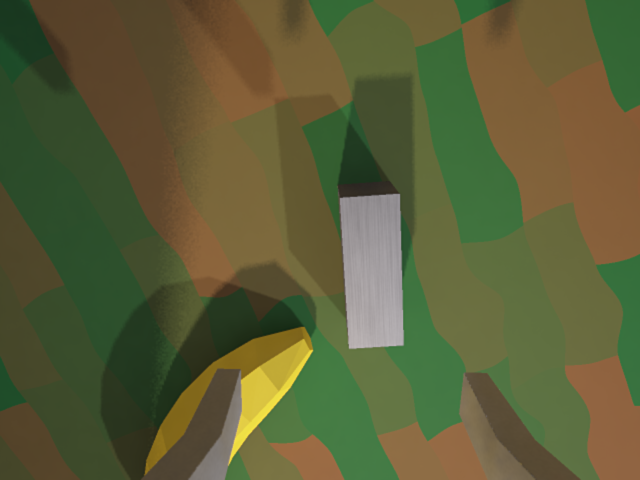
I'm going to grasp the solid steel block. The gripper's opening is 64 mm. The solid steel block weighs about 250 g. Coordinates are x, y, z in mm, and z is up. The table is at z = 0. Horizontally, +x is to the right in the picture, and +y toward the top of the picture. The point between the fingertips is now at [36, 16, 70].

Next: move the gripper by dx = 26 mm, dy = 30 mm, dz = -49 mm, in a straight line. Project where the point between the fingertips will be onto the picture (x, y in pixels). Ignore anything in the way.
[414, 244]

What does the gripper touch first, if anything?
Nothing

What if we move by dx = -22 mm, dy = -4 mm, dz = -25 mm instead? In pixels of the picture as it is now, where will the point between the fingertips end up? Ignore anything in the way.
[281, 358]

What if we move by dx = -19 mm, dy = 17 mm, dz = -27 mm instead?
[289, 301]
